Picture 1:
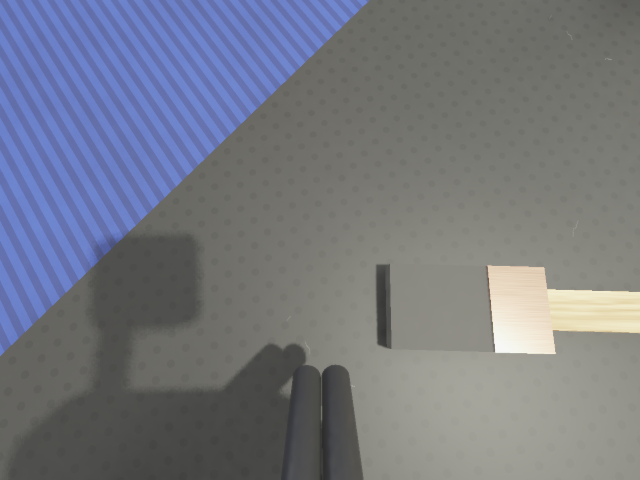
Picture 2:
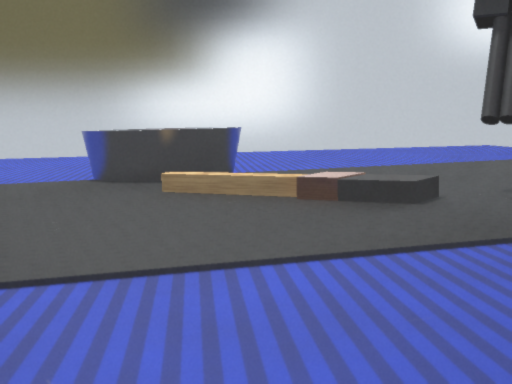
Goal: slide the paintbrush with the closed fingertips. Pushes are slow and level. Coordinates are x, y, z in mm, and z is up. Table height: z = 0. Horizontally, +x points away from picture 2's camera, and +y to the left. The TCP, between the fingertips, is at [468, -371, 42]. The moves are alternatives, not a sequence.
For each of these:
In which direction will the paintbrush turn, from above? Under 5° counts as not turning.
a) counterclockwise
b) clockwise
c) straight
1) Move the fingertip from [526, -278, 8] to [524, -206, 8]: a
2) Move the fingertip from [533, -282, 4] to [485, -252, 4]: a
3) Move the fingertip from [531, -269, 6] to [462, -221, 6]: a
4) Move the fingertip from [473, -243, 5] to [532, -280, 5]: b
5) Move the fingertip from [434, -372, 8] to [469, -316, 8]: c
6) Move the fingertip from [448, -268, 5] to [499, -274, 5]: a
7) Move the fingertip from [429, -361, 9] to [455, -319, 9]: c
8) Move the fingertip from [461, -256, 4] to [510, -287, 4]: a
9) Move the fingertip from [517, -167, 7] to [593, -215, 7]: b
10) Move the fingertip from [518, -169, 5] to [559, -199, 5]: b
